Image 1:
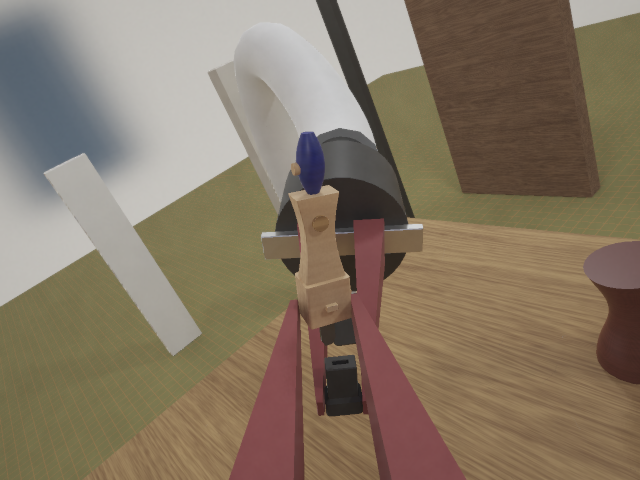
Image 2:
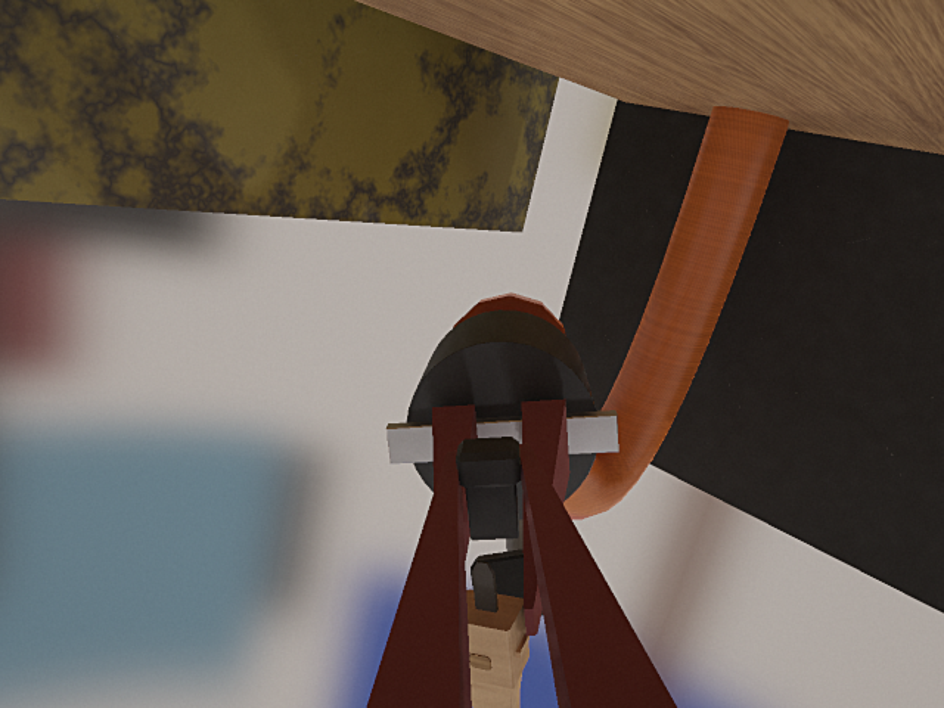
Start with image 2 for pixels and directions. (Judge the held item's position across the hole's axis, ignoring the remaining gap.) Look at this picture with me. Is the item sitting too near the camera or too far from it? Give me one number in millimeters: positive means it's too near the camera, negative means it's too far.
+2.7 mm

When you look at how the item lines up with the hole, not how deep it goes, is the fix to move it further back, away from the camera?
Yes

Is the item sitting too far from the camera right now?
No

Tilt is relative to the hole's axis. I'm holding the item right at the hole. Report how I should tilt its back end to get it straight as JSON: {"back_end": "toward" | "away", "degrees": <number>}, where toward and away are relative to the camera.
{"back_end": "away", "degrees": 2.6}

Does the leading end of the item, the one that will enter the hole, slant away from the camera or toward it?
away

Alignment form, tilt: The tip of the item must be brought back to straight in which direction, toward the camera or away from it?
The tip must be brought back 2.6° toward the camera.

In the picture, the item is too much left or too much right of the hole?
Too much left

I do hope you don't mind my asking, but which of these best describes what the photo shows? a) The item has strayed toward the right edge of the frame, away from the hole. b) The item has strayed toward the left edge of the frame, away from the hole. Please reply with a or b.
b
